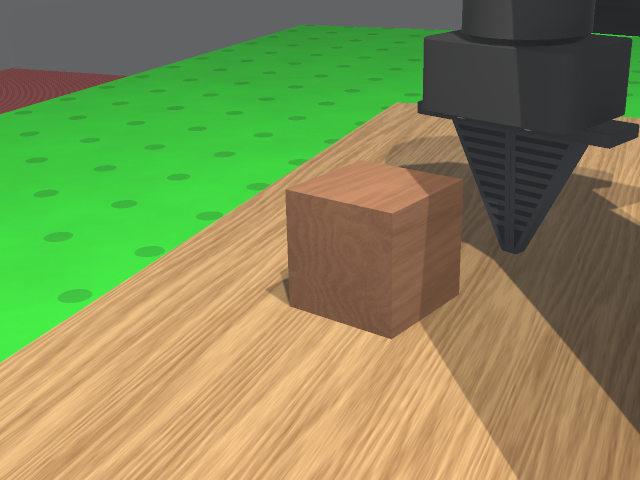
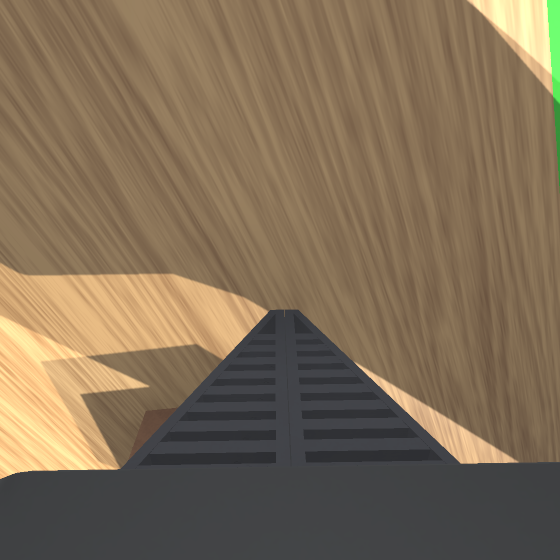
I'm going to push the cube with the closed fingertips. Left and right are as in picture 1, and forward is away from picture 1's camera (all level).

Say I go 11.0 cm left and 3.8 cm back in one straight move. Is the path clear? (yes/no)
no
